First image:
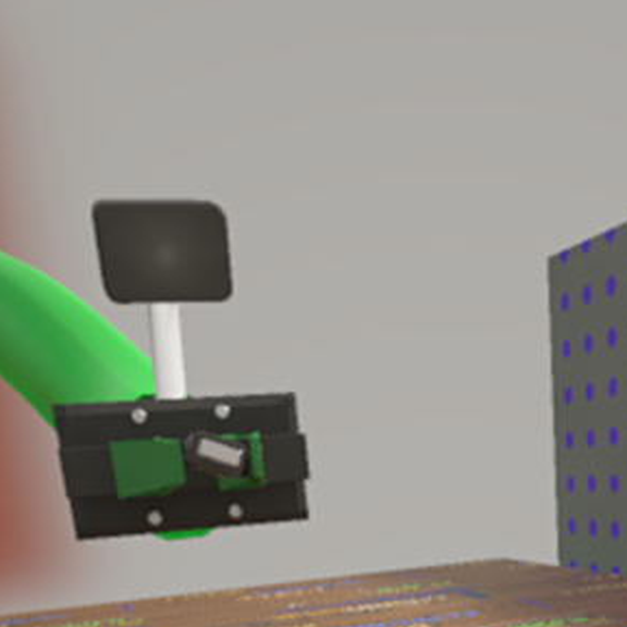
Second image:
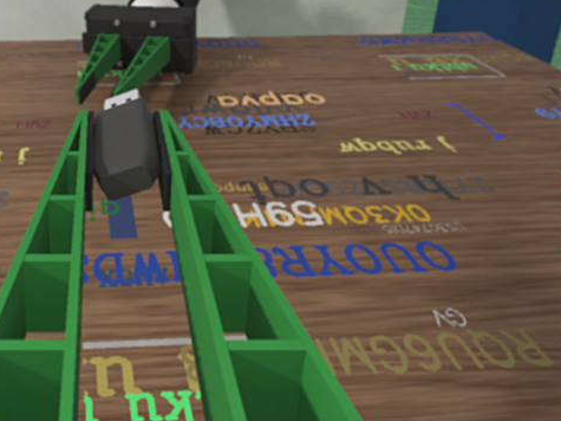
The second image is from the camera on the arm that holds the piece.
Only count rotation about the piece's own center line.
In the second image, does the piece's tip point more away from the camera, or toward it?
Away
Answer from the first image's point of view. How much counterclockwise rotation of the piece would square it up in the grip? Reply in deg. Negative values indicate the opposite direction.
+22
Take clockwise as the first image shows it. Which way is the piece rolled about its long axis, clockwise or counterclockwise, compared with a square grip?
Clockwise
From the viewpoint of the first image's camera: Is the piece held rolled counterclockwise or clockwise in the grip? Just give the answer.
Clockwise
